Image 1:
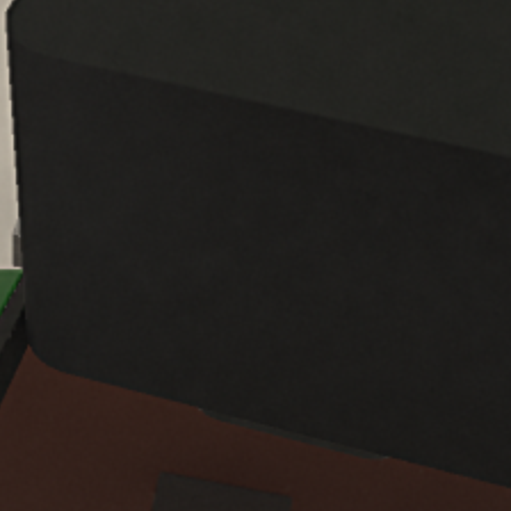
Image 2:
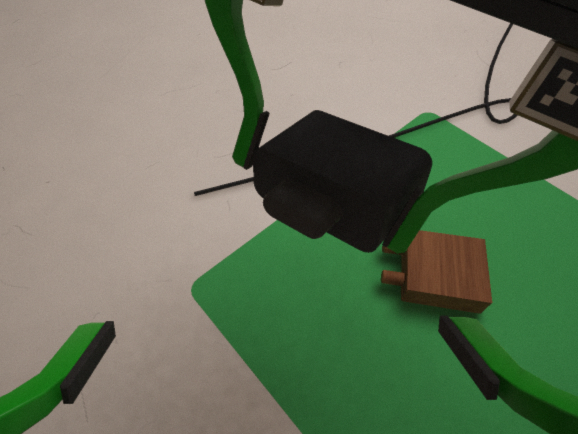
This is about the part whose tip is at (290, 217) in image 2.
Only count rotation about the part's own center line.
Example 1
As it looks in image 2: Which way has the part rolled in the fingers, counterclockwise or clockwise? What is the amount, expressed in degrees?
Counterclockwise, 11 deg

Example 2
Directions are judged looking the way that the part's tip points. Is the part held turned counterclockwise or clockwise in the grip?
Clockwise

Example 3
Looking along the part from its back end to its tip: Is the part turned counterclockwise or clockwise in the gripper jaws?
Clockwise
